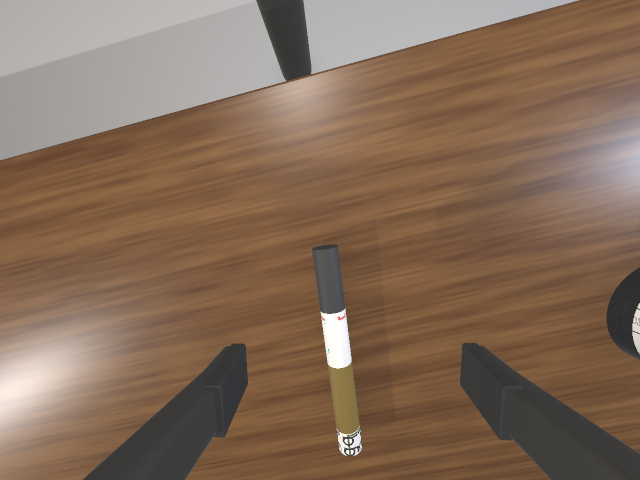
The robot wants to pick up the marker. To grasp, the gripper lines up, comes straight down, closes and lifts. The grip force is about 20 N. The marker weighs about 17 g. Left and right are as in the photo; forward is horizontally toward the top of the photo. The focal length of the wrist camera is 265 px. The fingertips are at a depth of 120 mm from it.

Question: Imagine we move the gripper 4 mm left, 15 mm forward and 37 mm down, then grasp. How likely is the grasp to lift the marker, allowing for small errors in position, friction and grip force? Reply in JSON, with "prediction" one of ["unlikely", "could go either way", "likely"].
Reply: {"prediction": "unlikely"}

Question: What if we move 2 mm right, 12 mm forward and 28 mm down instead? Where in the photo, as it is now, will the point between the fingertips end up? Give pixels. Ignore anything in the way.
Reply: (351, 313)

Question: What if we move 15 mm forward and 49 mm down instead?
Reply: (345, 294)

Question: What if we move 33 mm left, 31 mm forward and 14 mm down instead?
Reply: (283, 287)

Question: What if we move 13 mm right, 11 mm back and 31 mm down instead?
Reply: (370, 350)

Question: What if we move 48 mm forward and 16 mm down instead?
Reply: (351, 252)

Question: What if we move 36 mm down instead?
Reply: (346, 326)

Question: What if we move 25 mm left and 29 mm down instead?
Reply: (303, 332)
